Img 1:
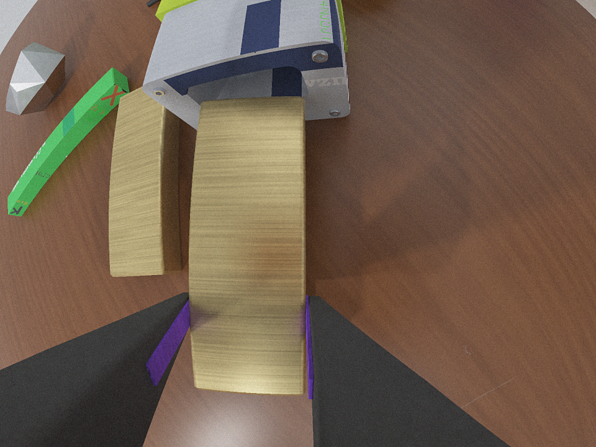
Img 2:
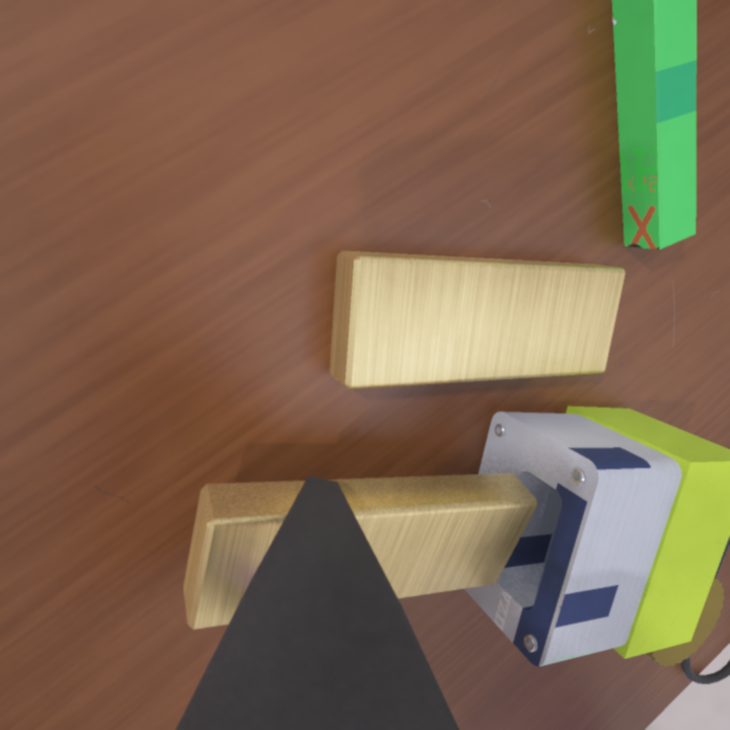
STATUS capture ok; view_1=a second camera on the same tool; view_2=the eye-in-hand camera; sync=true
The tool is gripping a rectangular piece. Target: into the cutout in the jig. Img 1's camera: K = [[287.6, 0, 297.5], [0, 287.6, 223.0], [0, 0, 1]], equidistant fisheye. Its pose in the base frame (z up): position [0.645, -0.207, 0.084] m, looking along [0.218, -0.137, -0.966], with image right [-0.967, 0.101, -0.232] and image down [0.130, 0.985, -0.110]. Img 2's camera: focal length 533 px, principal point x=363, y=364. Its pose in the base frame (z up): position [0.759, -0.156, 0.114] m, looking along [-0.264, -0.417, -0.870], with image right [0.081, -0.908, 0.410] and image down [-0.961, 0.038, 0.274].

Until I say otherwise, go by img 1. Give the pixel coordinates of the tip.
x=253, y=105

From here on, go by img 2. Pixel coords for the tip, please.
x=505, y=528

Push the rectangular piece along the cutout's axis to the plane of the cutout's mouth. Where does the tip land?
x=511, y=528

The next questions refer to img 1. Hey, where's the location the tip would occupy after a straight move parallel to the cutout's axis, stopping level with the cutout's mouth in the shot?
x=254, y=100

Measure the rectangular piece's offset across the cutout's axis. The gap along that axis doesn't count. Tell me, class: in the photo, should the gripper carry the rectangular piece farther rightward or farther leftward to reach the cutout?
It should carry it farther leftward.

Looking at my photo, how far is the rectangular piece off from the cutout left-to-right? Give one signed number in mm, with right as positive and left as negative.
+2.9 mm

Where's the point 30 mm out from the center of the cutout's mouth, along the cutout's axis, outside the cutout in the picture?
x=240, y=180

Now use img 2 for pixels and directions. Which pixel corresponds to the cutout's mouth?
x=525, y=539

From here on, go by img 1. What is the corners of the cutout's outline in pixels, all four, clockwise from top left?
x=181, y=89, x=298, y=64, x=310, y=96, x=208, y=112

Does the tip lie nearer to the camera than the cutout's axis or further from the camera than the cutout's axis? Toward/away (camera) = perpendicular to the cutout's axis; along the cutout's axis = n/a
Further

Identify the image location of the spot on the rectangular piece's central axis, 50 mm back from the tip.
x=248, y=259

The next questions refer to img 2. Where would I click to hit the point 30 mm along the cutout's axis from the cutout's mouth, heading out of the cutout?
x=440, y=548

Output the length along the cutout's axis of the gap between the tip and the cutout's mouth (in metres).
0.0022 m

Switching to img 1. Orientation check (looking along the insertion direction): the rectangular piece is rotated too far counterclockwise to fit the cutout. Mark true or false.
False

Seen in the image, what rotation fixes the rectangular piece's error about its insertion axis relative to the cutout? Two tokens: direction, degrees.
anticlockwise 13

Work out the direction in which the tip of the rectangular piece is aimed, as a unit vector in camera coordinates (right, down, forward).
[0.00, -0.99, 0.11]

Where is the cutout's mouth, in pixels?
x=246, y=90

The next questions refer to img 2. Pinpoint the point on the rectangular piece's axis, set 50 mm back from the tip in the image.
x=355, y=543

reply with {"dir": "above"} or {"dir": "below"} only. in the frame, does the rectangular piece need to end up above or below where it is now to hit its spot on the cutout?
{"dir": "below"}
